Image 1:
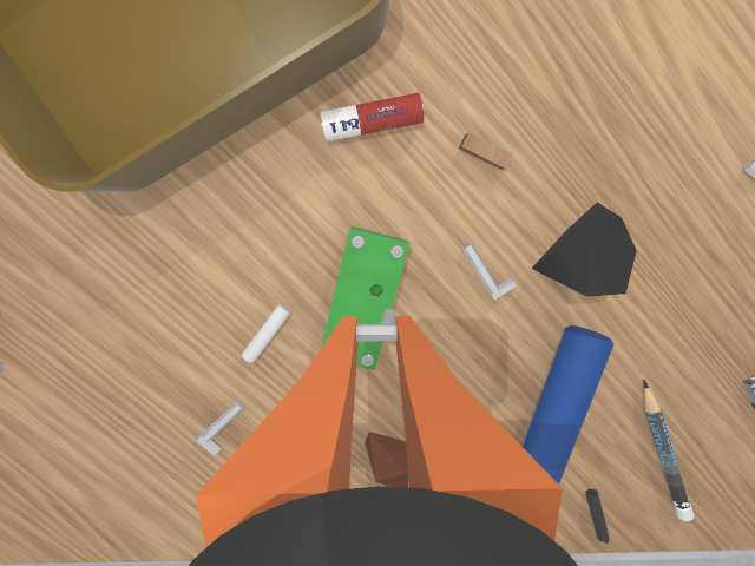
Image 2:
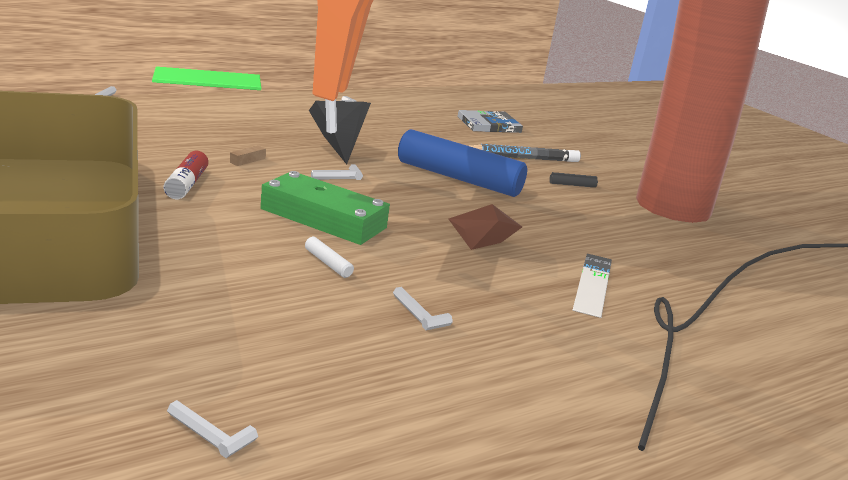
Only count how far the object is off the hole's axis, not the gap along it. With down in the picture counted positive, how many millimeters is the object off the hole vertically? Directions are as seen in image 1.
2.6 mm
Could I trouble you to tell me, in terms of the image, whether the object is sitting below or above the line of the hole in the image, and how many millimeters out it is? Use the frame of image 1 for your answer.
Below, 2.6 mm
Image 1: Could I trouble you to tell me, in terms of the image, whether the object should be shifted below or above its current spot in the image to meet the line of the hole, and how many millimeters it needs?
Above, 2.6 mm
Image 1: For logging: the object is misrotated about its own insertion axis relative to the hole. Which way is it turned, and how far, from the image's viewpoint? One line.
counterclockwise 16 degrees
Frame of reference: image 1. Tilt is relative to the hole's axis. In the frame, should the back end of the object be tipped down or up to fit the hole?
down
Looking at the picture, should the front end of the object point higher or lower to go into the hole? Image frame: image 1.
higher
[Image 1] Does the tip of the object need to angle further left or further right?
Further left
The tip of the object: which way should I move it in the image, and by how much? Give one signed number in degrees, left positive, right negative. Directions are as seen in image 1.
5°
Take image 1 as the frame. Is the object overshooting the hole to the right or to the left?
right
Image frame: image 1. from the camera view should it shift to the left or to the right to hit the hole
to the left
